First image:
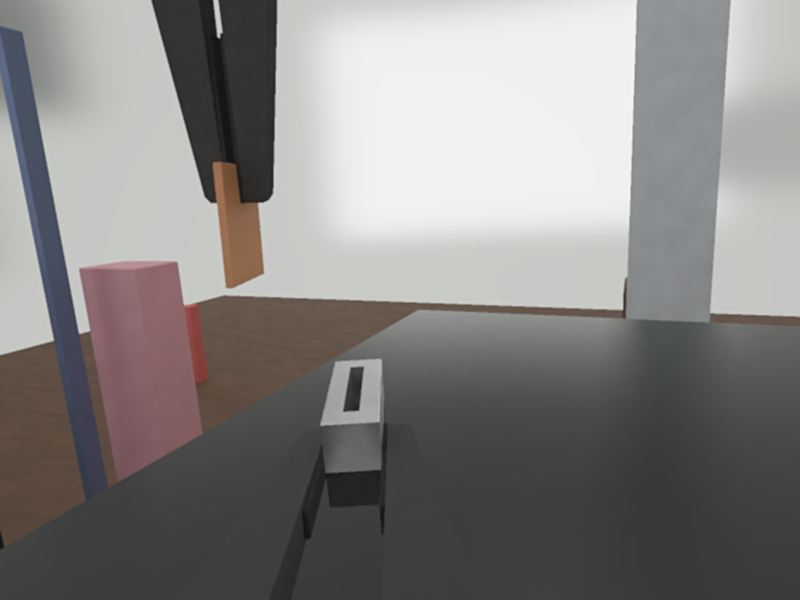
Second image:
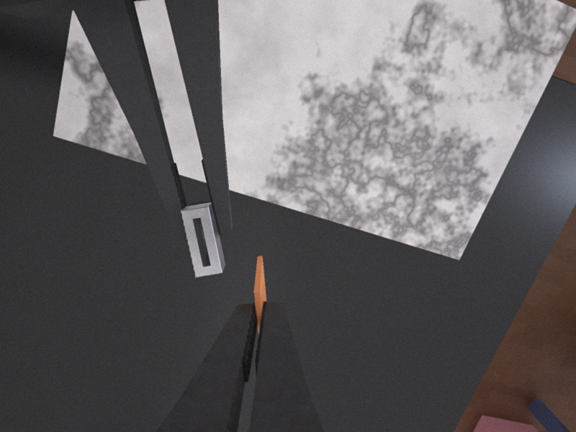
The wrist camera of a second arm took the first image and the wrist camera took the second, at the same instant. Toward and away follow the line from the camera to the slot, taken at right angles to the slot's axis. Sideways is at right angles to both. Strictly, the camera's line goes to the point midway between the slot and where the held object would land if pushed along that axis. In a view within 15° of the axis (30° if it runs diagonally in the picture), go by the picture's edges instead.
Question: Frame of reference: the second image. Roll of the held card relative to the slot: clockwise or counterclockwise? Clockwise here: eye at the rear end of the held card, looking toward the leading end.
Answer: Clockwise
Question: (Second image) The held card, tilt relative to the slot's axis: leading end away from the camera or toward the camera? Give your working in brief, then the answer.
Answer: If it were straight, the held card would be seen about 21° from end-on
It's seen about 27° from end-on
Its rear end leans 27 - 21 = 6° away from the camera, so its leading end points toward the camera
So: Toward
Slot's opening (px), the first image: [354, 387]
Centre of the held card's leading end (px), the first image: [246, 280]
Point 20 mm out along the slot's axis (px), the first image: [348, 318]
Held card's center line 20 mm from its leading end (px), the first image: [239, 209]
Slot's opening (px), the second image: [201, 242]
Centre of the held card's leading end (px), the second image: [262, 280]
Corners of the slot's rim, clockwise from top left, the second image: [192, 218], [200, 217], [210, 265], [202, 267]
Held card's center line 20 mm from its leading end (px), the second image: [260, 303]
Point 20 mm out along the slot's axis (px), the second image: [193, 254]
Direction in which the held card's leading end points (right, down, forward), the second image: [-0.04, -0.29, 0.96]
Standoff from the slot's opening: 27.7 mm
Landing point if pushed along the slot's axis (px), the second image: [263, 261]
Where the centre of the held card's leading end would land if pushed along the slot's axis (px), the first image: [260, 369]
